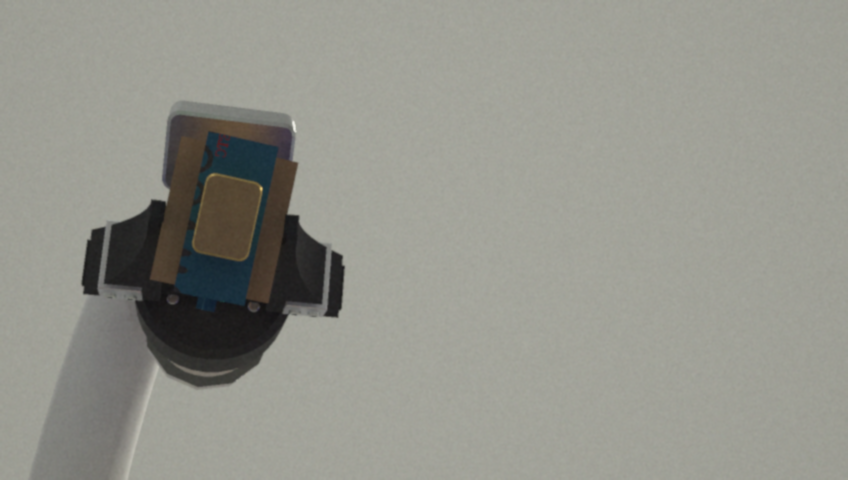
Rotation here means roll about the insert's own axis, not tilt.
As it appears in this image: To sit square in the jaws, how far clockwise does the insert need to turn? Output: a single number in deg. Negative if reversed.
-6
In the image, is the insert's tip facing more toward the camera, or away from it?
toward
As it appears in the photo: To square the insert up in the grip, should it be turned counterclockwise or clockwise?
counterclockwise
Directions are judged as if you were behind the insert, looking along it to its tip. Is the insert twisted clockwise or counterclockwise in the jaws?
counterclockwise
